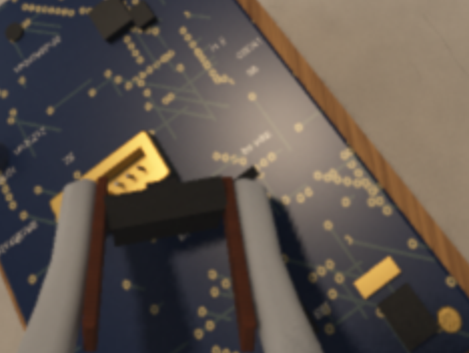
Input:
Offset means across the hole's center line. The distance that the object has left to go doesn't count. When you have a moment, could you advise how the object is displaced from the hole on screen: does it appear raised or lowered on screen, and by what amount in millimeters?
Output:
Lowered, 5.1 mm
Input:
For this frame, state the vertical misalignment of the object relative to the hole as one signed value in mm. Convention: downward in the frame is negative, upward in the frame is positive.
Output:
-5.1 mm
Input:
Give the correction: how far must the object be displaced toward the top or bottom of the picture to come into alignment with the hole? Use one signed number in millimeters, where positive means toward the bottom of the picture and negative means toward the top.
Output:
-5.1 mm
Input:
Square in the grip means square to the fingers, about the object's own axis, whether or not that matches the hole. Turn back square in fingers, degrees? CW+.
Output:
+10°
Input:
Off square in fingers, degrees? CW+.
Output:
-10°
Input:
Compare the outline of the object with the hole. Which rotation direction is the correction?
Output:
Counterclockwise
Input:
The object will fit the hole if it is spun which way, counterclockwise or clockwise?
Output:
counterclockwise
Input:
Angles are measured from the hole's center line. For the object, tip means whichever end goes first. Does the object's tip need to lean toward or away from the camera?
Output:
It needs to lean toward the camera.
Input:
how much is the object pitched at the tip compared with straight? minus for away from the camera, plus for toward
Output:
-16°
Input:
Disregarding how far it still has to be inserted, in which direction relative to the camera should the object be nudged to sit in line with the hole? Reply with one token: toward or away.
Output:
away
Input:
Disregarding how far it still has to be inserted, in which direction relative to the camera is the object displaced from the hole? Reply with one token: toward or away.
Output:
toward
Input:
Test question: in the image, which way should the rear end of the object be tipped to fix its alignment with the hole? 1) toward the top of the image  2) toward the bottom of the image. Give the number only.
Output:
2
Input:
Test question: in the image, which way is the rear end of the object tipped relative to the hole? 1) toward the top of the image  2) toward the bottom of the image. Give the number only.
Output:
1
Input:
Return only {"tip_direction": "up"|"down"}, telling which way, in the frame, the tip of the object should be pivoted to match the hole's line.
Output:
{"tip_direction": "up"}
